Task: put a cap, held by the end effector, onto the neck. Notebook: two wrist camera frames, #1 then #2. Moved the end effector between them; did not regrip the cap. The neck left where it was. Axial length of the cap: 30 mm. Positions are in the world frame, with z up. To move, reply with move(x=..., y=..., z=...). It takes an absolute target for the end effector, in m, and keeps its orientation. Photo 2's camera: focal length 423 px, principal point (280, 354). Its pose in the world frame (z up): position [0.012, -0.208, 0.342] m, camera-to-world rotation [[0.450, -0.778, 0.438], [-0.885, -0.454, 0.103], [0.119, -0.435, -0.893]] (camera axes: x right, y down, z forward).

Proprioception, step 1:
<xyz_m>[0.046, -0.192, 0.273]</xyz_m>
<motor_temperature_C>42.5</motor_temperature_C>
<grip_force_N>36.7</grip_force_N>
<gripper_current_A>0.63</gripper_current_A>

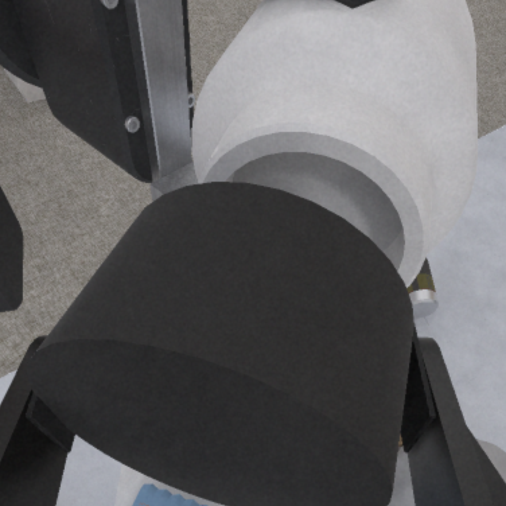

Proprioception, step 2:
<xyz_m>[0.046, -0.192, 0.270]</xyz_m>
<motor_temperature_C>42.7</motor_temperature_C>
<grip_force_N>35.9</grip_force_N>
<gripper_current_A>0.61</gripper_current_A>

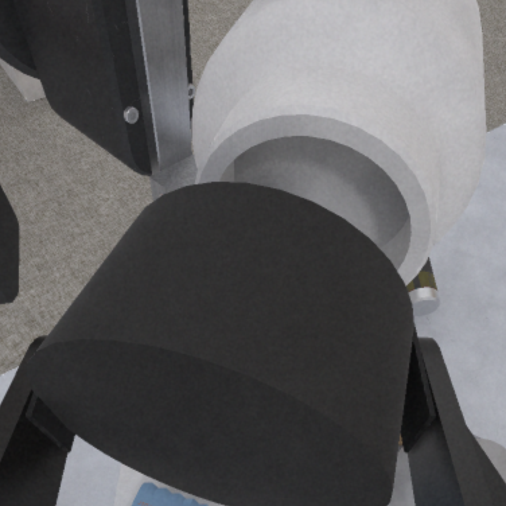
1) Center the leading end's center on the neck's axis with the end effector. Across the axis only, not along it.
move(x=0.047, y=-0.196, z=0.273)
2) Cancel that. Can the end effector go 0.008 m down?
move(x=0.046, y=-0.192, z=0.262)
